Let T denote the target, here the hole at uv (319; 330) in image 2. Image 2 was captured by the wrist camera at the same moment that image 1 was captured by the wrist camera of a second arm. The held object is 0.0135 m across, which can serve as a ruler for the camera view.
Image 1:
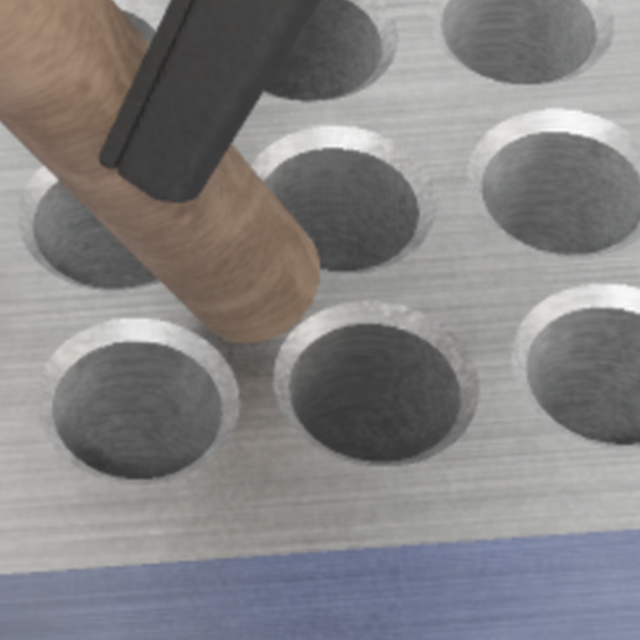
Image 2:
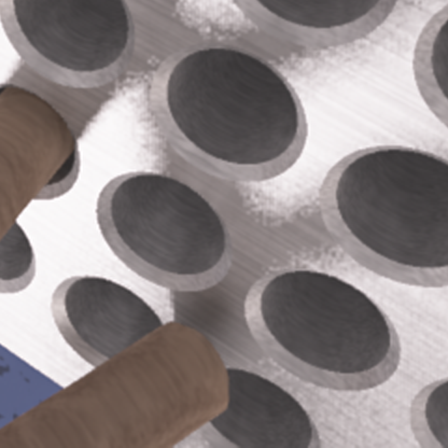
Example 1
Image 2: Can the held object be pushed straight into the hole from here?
No. Tilt the held object's rear end 25 degrees right and 11 degrees toward the camera, pivoting on its tip. Shift the held object 11.7 mm right and 12.0 mm toward the camera. Then push it straight in.
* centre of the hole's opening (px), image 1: (339, 198)
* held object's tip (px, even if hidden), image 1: (260, 285)
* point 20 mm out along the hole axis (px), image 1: (356, 66)
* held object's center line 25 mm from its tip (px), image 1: (174, 190)
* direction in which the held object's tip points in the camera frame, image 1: [0.44, 0.33, 0.83]
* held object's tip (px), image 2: (204, 359)
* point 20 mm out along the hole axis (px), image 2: (273, 445)
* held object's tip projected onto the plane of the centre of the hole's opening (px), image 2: (213, 342)
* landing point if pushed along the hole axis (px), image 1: (258, 307)
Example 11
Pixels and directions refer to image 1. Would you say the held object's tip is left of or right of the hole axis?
left
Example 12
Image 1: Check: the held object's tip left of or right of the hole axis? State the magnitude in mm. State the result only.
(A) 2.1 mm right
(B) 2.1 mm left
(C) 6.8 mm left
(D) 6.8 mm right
C
